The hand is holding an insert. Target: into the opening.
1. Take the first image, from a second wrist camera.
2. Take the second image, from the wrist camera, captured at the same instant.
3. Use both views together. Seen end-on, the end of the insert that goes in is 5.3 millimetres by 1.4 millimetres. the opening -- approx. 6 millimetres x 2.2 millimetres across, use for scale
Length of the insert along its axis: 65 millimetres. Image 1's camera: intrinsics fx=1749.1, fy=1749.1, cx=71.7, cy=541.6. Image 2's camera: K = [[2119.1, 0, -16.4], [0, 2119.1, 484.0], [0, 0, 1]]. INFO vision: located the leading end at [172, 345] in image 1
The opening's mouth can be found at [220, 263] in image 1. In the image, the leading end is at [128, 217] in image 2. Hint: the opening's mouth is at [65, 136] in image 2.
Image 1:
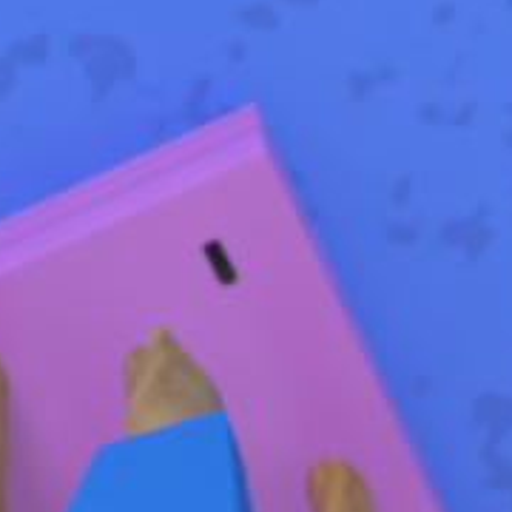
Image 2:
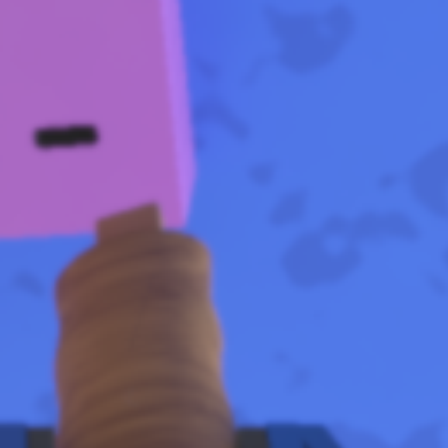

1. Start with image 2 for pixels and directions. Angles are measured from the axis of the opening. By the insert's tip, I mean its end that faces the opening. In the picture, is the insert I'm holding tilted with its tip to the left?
Yes

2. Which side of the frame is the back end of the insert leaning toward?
Right

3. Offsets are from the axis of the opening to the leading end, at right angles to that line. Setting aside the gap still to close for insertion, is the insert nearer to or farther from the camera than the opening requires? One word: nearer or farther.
nearer

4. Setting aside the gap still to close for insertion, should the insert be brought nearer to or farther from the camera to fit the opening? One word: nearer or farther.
farther

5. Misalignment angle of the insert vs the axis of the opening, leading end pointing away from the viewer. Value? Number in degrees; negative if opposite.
2.4

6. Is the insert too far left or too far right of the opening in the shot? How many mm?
Right, 7 mm

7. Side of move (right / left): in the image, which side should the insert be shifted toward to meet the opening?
Left

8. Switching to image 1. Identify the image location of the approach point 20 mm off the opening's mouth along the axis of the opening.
[238, 363]

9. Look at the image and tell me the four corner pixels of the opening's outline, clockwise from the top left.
[199, 245], [218, 237], [240, 280], [222, 288]

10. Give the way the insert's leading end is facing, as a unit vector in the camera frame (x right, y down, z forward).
[0.03, -0.52, 0.85]

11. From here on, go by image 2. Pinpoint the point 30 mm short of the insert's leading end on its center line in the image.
[141, 409]

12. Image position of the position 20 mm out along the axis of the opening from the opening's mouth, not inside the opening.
[33, 231]

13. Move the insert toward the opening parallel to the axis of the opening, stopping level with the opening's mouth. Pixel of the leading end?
[160, 90]

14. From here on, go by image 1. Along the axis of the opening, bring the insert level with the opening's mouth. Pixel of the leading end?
[155, 211]

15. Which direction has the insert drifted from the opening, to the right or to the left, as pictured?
It has drifted to the left.

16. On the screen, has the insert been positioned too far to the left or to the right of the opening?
It has been positioned too far to the left.
